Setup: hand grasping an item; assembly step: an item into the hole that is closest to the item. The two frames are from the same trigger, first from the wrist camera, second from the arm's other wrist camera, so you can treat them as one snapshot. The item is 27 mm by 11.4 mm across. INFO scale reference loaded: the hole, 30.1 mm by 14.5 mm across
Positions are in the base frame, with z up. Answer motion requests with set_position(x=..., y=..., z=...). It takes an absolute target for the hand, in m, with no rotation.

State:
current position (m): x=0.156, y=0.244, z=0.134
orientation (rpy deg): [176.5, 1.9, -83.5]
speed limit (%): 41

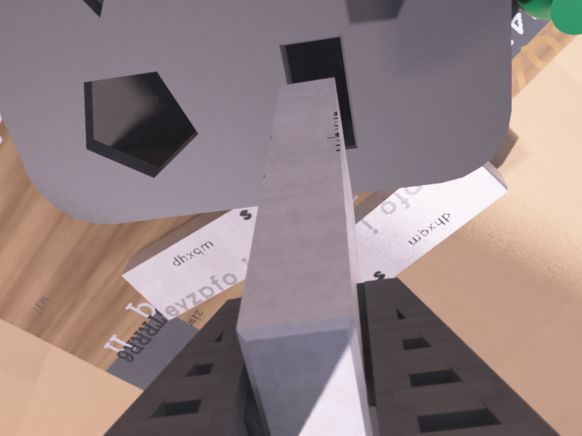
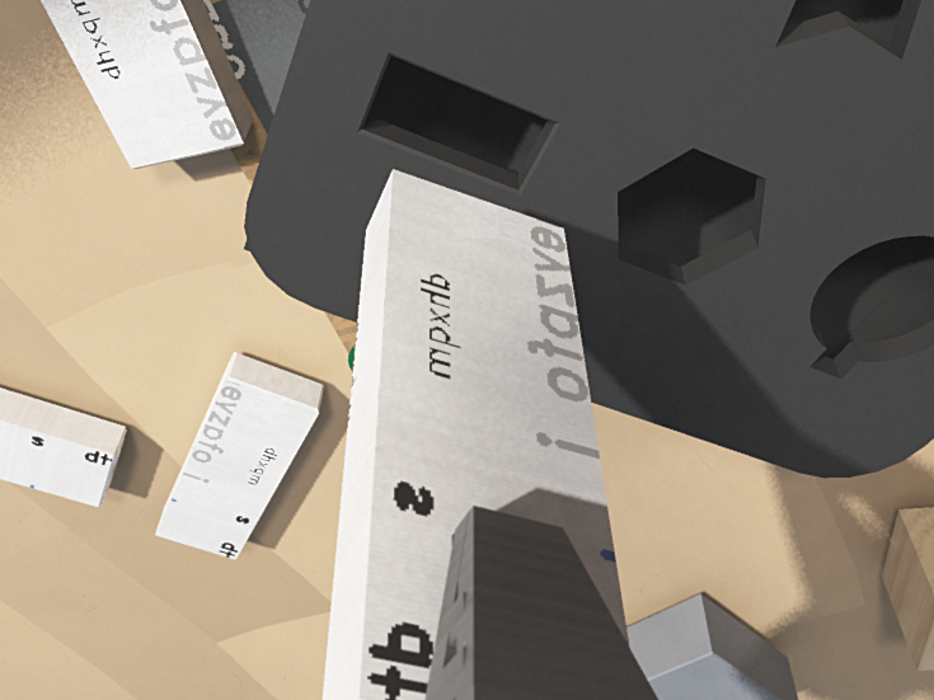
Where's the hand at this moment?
x=0.156, y=0.244, z=0.134

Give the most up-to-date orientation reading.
[176.5, 1.9, -83.5]

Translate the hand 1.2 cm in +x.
set_position(x=0.168, y=0.244, z=0.134)
